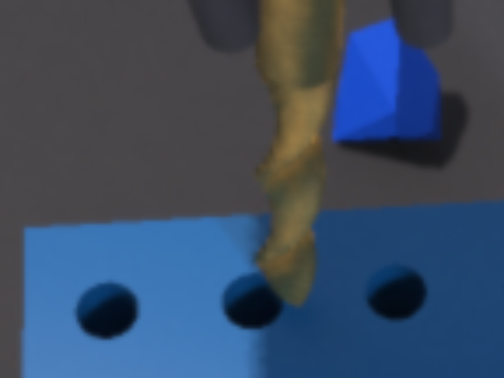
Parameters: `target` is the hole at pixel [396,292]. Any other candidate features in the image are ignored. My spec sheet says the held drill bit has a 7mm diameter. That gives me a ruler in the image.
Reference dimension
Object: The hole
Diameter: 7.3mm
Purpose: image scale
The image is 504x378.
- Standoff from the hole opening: 3.5 mm
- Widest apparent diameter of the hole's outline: 61 px
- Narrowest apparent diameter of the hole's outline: 55 px
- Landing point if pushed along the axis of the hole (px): [289, 296]
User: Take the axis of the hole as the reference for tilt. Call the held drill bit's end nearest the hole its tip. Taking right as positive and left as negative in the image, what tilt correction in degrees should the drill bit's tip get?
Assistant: 12°
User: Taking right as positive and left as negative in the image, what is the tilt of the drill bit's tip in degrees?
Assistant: -12°
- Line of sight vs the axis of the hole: 27°
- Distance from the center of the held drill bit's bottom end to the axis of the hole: 12.7 mm
